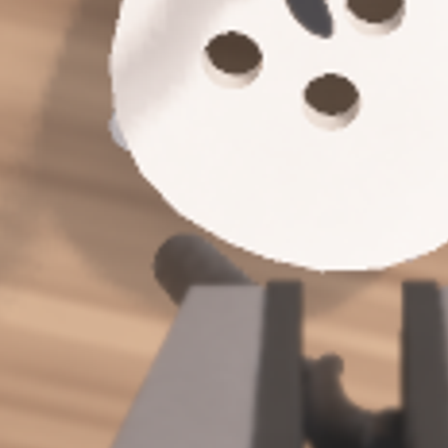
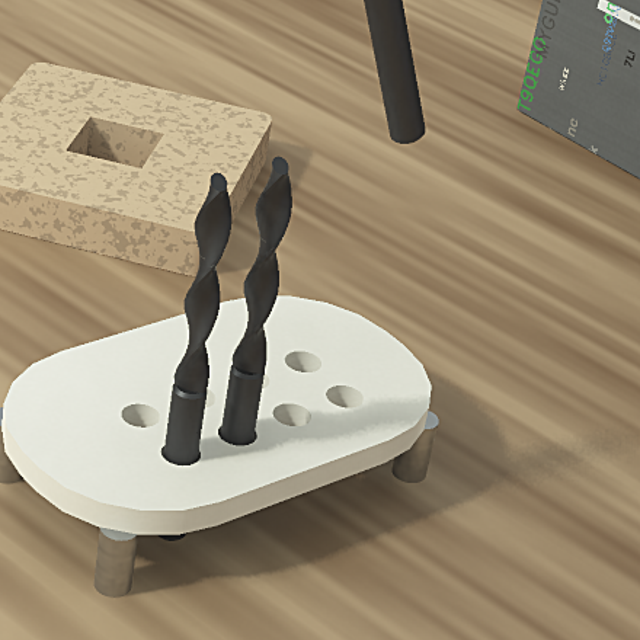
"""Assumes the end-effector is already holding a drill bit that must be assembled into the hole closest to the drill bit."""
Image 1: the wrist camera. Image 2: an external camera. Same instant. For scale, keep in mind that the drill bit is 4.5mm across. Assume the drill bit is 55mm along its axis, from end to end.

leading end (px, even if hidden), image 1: [184, 264]
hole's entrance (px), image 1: [232, 60]
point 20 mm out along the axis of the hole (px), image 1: [219, 142]
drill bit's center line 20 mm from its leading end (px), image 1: [240, 319]
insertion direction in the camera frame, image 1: [0.02, -0.46, 0.89]
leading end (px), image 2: [408, 135]
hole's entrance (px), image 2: [344, 396]
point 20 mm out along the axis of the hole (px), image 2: [369, 275]
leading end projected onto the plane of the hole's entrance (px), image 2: [355, 396]
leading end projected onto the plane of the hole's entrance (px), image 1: [219, 71]
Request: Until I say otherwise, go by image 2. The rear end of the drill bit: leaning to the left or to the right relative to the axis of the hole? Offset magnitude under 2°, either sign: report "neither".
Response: left
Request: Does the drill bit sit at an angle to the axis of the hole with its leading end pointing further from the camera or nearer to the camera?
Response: further
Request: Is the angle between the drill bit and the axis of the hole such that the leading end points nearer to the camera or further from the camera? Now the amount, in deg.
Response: further, 9°
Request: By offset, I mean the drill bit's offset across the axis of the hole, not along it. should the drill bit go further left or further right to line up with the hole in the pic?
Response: further left
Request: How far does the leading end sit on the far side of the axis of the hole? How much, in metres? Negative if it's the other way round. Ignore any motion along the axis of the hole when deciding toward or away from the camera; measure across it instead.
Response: 0.000
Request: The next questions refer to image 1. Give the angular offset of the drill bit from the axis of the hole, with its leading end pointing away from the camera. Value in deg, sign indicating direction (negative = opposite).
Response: 17
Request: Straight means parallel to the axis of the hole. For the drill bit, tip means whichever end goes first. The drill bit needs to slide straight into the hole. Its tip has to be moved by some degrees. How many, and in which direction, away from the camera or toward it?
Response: 17 degrees, toward the camera.
